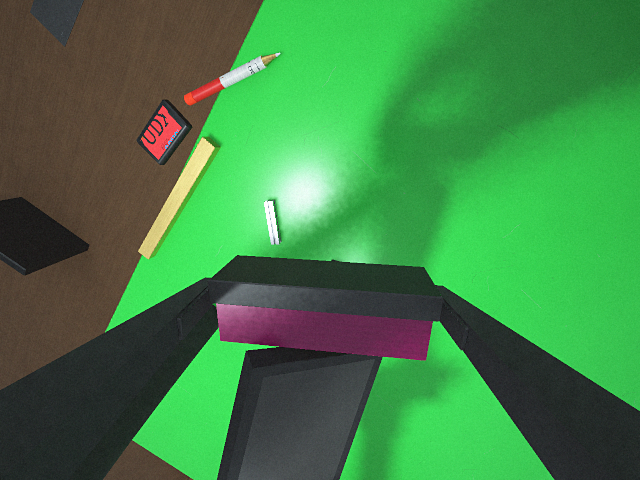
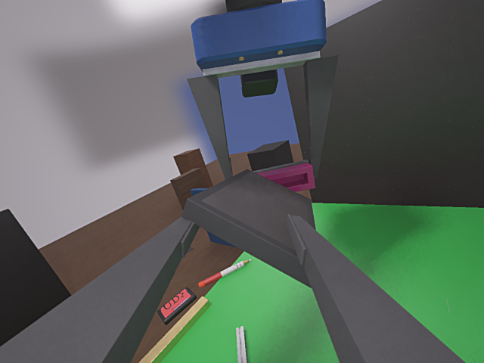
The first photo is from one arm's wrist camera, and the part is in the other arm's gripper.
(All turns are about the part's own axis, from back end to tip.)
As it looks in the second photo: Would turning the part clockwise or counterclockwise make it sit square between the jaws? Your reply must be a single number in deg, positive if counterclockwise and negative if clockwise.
21
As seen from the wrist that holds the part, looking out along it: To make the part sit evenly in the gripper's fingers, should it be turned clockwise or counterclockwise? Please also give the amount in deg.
21° counterclockwise
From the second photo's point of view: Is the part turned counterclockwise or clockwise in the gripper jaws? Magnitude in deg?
21° clockwise
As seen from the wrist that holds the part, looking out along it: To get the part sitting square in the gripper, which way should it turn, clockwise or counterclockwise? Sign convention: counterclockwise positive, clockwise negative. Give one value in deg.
21
